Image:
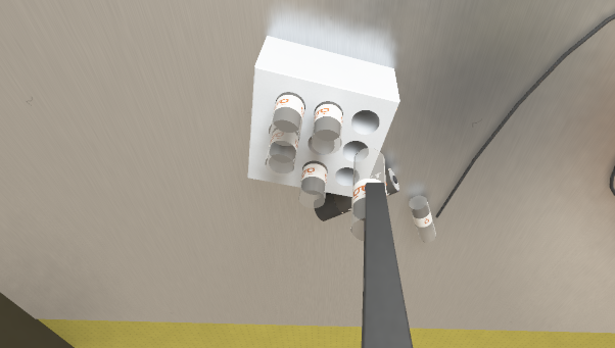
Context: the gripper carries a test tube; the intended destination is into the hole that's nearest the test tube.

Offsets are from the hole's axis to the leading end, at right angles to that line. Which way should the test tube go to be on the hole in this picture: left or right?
left
